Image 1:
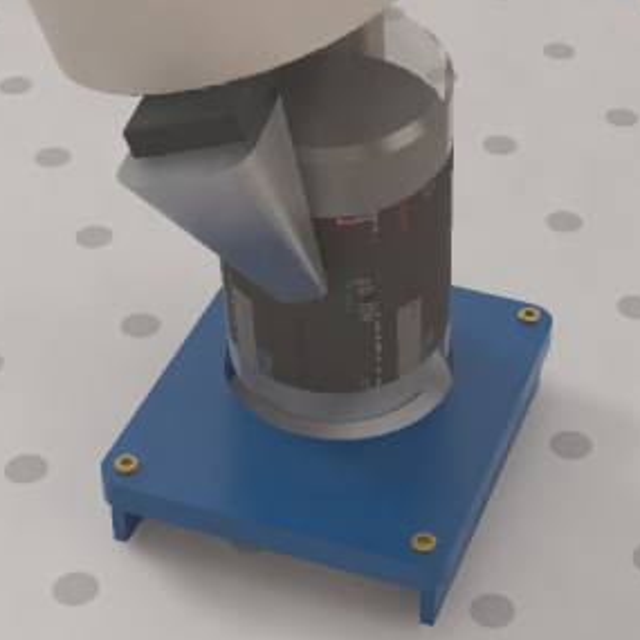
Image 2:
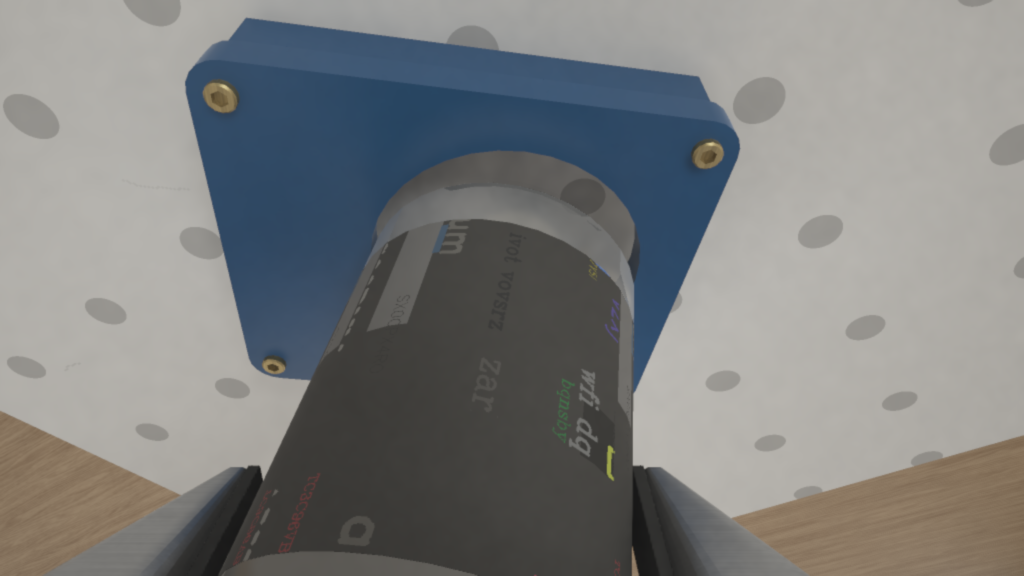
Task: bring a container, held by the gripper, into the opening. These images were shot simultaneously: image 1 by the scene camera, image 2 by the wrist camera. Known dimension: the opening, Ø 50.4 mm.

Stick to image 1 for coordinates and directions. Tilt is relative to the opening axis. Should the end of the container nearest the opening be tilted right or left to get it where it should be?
left

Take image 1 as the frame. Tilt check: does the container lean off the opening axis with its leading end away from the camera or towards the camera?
away

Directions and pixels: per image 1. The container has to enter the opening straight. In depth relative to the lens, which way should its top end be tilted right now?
Away from the lens

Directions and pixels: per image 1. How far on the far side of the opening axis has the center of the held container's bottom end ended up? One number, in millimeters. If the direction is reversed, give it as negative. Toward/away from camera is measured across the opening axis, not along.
-1
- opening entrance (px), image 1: x=340, y=361
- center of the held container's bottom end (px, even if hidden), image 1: x=339, y=344
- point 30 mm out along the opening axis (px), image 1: x=341, y=251
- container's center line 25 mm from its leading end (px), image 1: x=336, y=263
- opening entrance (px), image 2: x=505, y=266
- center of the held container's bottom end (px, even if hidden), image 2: x=502, y=285
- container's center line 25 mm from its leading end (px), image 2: x=477, y=395
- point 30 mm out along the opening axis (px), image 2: x=504, y=395
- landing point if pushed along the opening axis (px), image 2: x=502, y=266
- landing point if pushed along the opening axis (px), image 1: x=339, y=362
